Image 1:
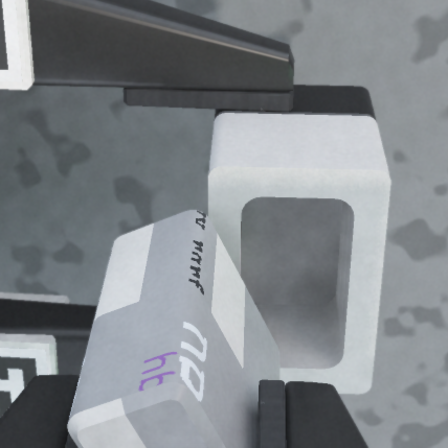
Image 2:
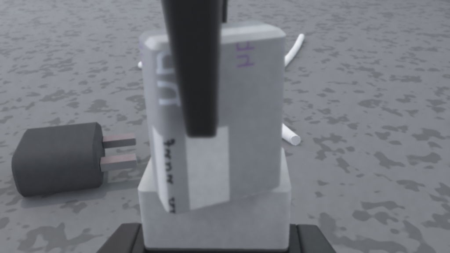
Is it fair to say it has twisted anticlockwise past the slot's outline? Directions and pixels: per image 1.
Yes
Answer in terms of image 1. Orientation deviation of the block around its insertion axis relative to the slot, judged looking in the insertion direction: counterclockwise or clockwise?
counterclockwise
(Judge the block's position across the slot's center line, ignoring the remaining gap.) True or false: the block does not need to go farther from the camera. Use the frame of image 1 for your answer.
True
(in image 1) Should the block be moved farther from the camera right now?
No
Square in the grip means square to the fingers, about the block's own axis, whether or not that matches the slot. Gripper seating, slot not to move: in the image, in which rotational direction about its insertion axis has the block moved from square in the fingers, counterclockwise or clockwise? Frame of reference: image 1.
Counterclockwise
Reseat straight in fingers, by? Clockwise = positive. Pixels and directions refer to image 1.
+25°
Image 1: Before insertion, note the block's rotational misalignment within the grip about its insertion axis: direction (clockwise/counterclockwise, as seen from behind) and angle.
Counterclockwise, 25°
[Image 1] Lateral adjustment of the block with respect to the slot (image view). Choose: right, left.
Right
